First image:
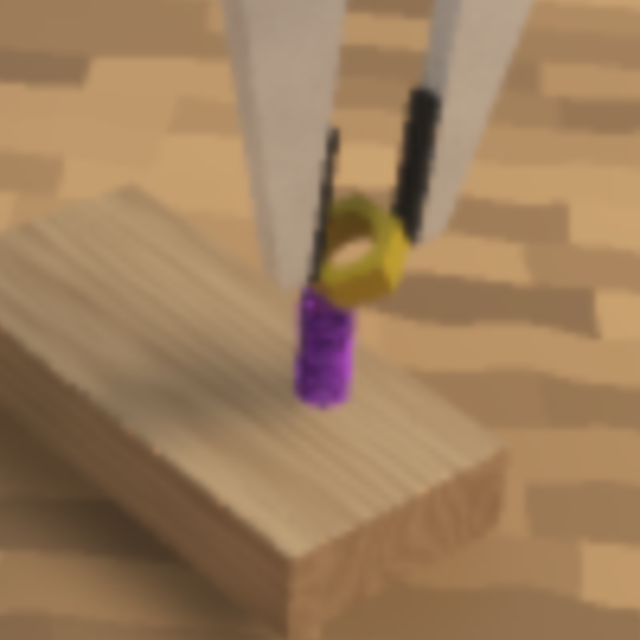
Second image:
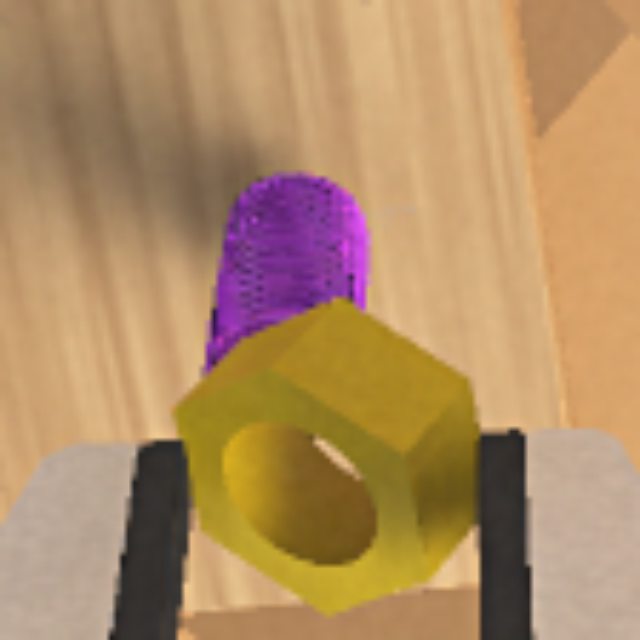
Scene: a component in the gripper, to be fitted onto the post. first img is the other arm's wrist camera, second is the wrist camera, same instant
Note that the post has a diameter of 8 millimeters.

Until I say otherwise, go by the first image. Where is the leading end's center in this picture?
(358, 266)

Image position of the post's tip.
(328, 295)

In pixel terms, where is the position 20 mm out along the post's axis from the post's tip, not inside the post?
(338, 166)

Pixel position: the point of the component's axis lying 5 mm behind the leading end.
(348, 245)

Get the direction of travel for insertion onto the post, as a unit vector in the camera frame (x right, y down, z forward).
[-0.10, 0.78, 0.62]

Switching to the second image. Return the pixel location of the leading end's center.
(369, 417)

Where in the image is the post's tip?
(282, 381)

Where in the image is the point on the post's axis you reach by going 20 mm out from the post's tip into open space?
(259, 602)

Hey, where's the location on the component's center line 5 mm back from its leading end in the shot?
(318, 474)

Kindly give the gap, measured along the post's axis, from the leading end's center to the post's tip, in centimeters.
0.33

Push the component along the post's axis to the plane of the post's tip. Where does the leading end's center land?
(371, 384)

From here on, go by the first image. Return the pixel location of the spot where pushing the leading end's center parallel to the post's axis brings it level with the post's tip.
(356, 286)

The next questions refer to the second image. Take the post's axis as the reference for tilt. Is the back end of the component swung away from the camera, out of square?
Yes

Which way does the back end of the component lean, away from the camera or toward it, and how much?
Away from the camera, 10.6 degrees.

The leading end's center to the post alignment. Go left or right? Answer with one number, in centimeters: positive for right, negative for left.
-0.44

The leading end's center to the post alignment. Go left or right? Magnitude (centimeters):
0.44 cm left
